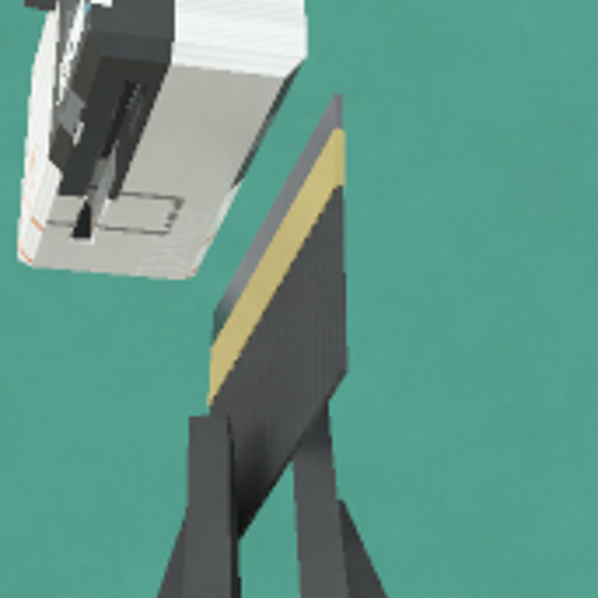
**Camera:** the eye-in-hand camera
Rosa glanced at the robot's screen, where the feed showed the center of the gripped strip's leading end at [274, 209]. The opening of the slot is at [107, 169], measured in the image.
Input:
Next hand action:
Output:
Tilt the gripped strip's tail end 2° right and 17° to the far side, pivoting on its leading end. Turn it 7° counterclockwise, as seen from its tail end. Move the gripped strip 14 mm left and 2 mm to the far side. Then guide it straight in.
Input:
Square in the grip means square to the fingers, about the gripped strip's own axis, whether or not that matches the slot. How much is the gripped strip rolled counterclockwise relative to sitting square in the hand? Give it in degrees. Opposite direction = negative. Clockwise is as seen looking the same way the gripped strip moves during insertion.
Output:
-25
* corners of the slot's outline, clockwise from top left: [127, 83], [150, 85], [90, 243], [70, 241]
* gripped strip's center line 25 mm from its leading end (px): [269, 463]
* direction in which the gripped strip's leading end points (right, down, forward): [0.00, -0.58, 0.81]
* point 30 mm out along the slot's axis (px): [88, 522]
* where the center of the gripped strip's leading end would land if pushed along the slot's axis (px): [274, 159]
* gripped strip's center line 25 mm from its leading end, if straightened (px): [277, 509]
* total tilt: 17°
